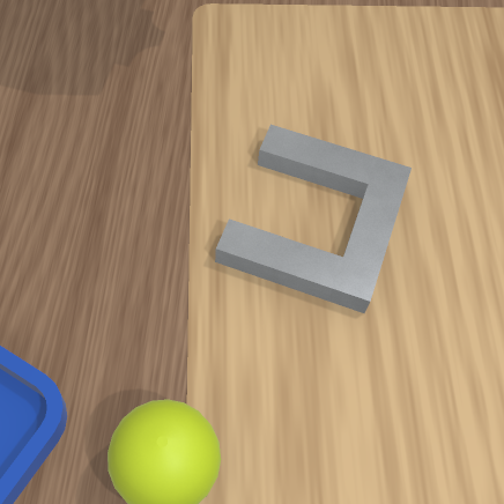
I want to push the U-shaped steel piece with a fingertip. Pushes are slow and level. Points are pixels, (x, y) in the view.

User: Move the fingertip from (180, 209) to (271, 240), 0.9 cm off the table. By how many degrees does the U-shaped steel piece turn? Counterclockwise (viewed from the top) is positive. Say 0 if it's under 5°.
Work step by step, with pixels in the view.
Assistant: In the view, it goes mostly right.
The center of mass is at (327, 218).
The push's line passes below the center of mass.
Pushing right, below the center of mass, turns it counterclockwise.
Answer: 16
